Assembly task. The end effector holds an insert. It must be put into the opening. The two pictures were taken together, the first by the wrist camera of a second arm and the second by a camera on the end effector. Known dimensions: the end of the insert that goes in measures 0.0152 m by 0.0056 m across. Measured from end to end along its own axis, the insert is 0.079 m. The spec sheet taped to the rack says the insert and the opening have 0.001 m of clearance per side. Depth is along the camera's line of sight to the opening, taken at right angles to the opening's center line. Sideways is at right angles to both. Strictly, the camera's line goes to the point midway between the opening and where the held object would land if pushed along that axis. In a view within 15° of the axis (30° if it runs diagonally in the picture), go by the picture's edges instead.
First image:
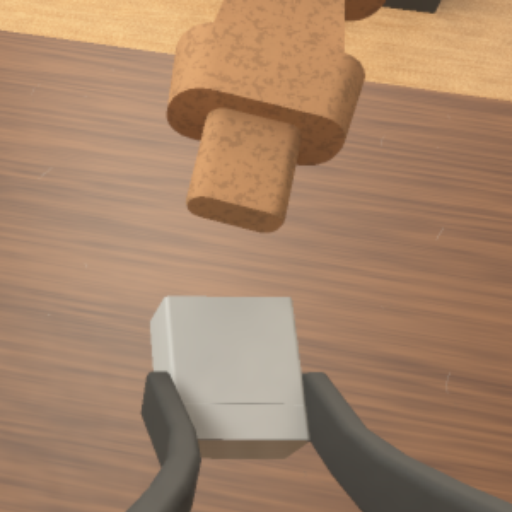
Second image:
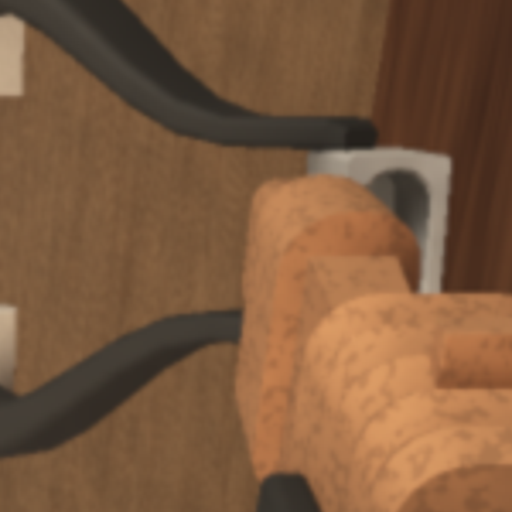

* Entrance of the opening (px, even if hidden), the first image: [218, 311]
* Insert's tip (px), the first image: [233, 215]
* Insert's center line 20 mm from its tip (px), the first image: [256, 114]
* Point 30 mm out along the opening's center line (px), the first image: [202, 155]
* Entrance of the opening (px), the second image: [392, 249]
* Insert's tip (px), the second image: [271, 243]
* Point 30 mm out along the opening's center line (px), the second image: [466, 277]
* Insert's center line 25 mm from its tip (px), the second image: [323, 342]
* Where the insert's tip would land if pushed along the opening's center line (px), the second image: [257, 235]
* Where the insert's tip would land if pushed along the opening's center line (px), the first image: [239, 269]

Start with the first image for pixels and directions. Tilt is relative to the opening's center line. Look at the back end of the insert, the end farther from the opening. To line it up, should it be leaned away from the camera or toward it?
Toward it

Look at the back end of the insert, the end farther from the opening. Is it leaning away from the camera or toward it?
Away

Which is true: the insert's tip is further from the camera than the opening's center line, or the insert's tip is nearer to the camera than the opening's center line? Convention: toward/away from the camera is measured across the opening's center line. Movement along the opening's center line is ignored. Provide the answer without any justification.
Nearer

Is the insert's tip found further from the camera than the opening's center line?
No

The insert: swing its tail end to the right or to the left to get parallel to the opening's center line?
Left

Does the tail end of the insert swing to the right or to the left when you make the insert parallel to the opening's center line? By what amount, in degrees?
15° left

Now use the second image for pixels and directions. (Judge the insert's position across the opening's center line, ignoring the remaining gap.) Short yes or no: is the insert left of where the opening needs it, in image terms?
Yes

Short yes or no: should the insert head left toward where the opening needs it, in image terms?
No

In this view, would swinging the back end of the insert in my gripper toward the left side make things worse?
No
